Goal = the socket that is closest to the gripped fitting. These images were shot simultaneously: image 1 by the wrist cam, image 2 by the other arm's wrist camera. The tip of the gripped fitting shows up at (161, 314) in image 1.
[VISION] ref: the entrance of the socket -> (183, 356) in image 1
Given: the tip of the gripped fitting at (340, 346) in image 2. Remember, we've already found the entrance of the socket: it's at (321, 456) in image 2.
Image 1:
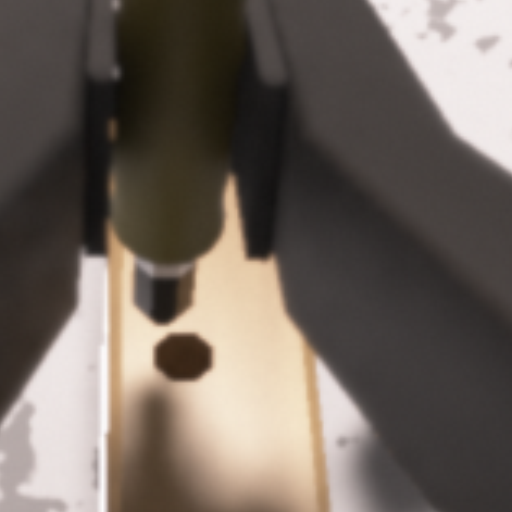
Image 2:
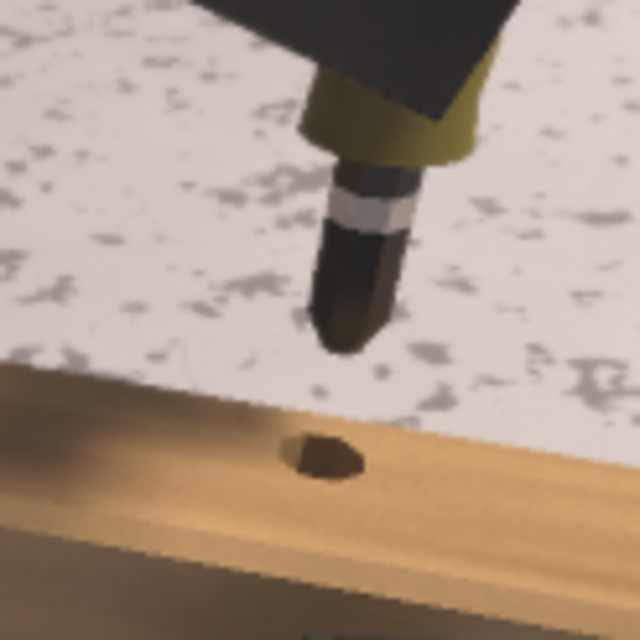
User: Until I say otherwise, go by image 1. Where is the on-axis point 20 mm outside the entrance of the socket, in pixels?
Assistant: (194, 243)
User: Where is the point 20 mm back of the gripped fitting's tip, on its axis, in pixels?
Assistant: (169, 194)
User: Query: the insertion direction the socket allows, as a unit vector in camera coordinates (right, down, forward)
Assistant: [-0.08, 0.77, 0.64]
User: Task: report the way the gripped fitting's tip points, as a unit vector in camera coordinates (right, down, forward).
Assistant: [-0.07, 0.75, 0.66]
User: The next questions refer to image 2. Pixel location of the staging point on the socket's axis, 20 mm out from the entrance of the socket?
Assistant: (379, 226)
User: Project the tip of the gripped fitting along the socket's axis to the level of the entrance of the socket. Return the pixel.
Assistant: (318, 438)
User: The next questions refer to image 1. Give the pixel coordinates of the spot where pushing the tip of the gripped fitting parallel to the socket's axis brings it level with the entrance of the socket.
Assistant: (158, 358)
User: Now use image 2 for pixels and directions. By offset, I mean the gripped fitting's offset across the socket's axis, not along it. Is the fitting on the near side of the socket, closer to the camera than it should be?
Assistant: No
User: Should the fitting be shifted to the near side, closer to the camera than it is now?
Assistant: Yes
